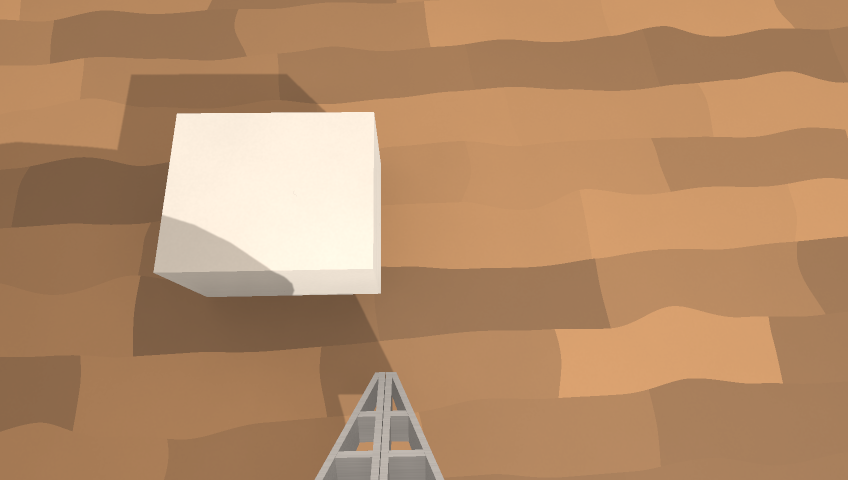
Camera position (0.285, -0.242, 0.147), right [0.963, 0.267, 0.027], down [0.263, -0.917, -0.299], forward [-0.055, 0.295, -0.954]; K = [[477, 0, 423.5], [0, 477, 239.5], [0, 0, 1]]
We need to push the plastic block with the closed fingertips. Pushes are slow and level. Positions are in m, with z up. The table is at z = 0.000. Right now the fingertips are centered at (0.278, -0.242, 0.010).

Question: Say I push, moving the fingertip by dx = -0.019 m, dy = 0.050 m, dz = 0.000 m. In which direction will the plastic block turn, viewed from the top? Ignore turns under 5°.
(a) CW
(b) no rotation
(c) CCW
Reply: c

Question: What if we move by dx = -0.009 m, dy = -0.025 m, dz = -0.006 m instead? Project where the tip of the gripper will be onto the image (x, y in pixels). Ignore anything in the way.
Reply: (328, 466)

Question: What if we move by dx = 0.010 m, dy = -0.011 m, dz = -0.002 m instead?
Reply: (409, 430)

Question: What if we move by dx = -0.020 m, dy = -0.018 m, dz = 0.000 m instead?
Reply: (296, 430)

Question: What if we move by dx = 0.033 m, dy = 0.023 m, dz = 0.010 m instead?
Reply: (525, 330)

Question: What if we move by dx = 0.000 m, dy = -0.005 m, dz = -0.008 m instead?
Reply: (382, 400)
